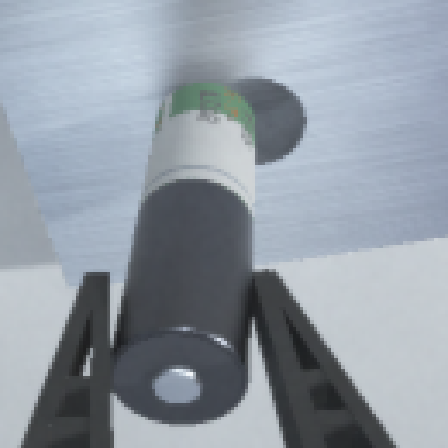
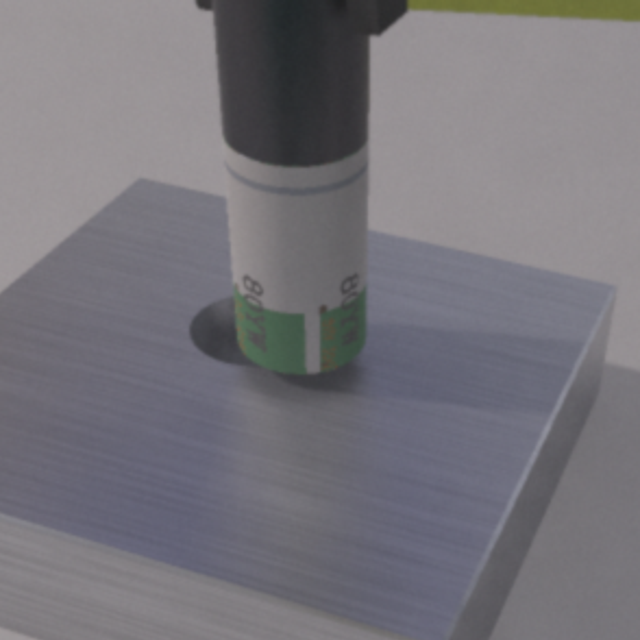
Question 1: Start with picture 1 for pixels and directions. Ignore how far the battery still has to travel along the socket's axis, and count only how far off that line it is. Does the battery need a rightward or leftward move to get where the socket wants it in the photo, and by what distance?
Rightward, 9.0 mm
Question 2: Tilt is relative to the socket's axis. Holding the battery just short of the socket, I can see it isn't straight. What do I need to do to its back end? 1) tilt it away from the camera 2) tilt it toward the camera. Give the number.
1
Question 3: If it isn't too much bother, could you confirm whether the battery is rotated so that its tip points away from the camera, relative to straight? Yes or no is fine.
Yes
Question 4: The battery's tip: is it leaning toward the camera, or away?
away
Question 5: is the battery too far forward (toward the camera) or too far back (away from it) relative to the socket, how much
too far forward, 0.7 mm
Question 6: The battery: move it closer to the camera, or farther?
Farther
